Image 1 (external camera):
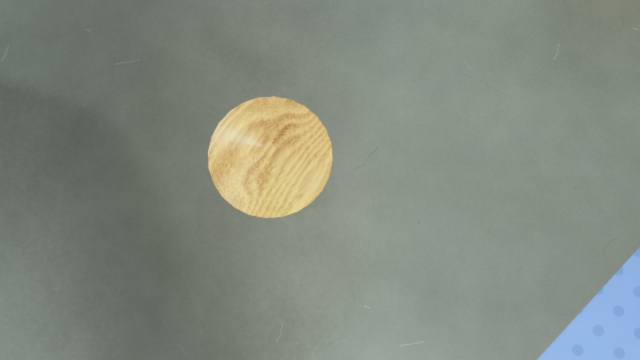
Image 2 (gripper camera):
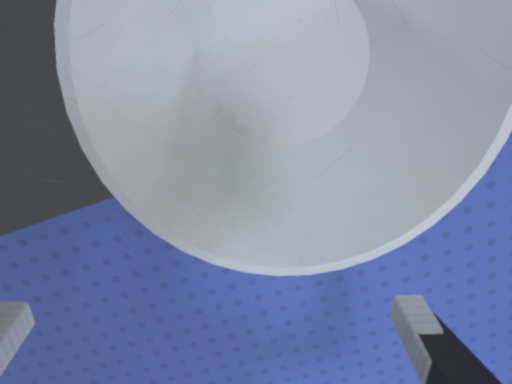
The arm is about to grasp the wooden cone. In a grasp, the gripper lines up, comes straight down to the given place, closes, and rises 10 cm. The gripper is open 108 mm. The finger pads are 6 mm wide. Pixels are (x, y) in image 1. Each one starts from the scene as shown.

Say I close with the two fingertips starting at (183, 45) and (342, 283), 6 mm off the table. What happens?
It slips out of the fingers as they lift.

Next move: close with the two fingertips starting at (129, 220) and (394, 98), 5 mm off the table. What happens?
It slips out of the fingers as they lift.
